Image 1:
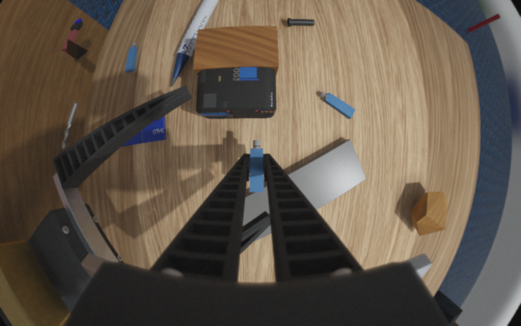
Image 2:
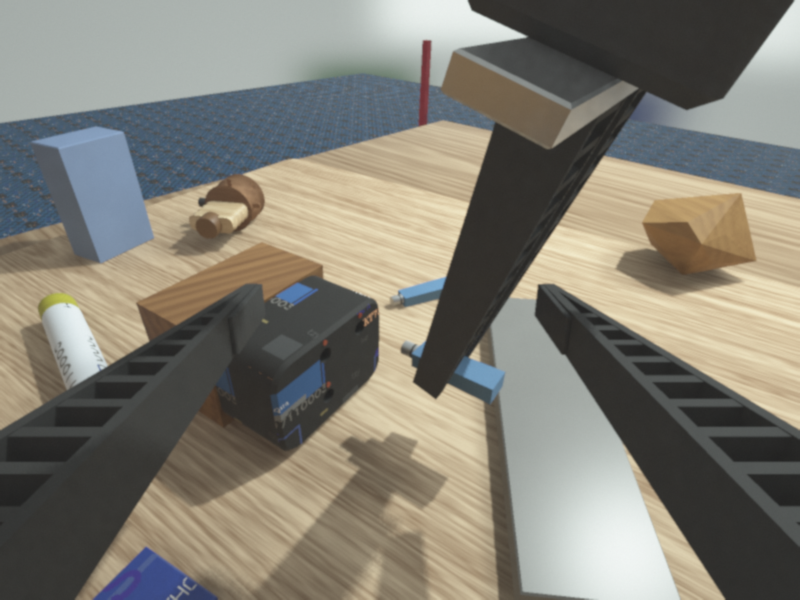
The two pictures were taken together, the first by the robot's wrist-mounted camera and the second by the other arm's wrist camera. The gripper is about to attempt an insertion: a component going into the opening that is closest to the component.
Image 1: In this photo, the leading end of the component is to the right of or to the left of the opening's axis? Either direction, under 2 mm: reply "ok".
ok
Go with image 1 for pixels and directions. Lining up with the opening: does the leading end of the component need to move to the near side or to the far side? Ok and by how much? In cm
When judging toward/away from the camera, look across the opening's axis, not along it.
0.0 cm
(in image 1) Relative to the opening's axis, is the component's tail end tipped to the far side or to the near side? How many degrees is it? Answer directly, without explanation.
0 degrees
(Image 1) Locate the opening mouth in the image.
[256, 111]
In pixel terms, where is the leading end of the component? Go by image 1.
[256, 140]
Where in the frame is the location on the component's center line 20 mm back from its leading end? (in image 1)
[256, 167]
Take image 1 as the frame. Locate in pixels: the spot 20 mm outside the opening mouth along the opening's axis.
[256, 139]
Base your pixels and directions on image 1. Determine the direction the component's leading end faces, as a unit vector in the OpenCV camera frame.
[0.00, -1.00, -0.07]
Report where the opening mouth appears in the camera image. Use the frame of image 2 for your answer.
[359, 327]
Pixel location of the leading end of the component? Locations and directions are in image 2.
[404, 347]
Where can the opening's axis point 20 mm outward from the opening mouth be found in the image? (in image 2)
[403, 346]
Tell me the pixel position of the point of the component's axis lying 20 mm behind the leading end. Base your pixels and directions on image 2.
[452, 368]
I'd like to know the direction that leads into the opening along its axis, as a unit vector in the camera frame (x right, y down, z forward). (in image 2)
[-0.83, -0.32, 0.45]
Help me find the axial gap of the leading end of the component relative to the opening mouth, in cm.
2.0 cm
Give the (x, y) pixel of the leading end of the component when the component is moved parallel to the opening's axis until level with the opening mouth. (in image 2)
[359, 327]
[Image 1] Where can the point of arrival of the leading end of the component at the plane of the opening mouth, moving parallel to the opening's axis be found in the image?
[256, 111]
